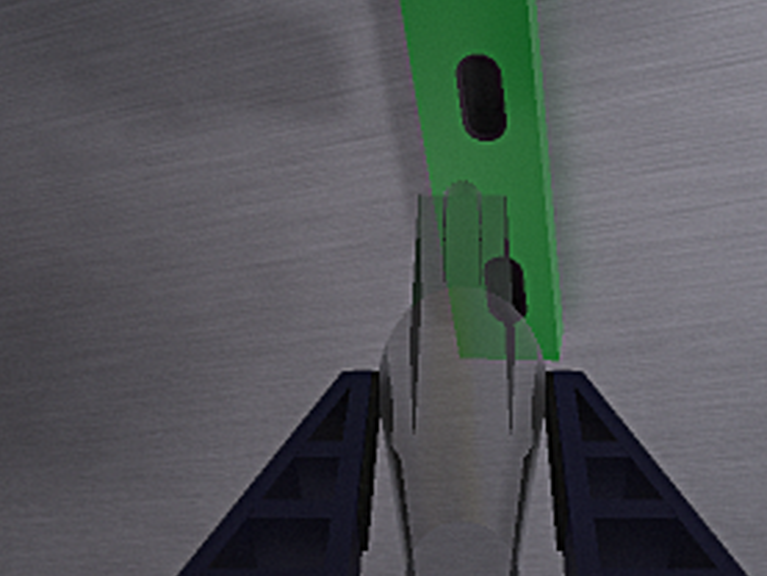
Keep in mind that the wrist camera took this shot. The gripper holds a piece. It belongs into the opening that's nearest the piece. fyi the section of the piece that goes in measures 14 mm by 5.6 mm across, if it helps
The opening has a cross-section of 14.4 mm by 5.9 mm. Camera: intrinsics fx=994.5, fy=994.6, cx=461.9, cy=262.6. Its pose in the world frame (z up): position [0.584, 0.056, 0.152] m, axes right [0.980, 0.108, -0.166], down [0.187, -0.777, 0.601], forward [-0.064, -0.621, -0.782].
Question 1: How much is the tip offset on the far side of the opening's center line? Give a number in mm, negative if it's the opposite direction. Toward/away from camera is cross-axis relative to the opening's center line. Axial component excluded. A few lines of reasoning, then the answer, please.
Tip at (462, 218), opening at (481, 98)
Gap along the axis ≈ 22.3 mm
Pushed straight in, it lands at (484, 143)
Its miss has a component of 41.9 px further from the camera
Scale that way ≈ 5.26 px/mm
Offset = 41.9 / 5.26 = 8.0 mm
Answer: +8.0

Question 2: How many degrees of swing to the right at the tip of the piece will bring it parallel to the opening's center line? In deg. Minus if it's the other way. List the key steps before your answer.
Tip at (462, 218)
50 mm back along its center line: (462, 477)
If it were straight, that would be at (388, 473)
The difference has a component of 72.0 px to the right
At about 9.01 px/mm, that's 72.0 / 9.01 = 8.0 mm
Its rear end leans asin(8.0 / 50) = 9° that way, so its tip points to the left
Answer: +9

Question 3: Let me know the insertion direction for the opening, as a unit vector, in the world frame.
[0.00, 0.00, -1.00]

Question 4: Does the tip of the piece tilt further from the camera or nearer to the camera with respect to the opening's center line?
Further

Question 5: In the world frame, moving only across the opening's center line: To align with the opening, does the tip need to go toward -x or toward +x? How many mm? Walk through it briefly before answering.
Move to the right ≈ -2.6 mm, along [0.99, -0.14, 0.00]
Move further from the camera ≈ -8.0 mm, along [-0.14, -0.99, 0.00]
x: -2.6 × 0.99 + -8.0 × -0.14 = -1.5 mm
Answer: -x, 1.5 mm

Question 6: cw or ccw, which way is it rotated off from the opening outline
cw

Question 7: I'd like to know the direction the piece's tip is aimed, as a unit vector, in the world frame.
[-0.16, -0.02, -0.99]
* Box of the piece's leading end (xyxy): [444, 181, 480, 253]
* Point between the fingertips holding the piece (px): (462, 387)
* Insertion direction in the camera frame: [0.17, -0.60, 0.78]
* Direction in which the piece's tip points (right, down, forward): [0.00, -0.61, 0.79]
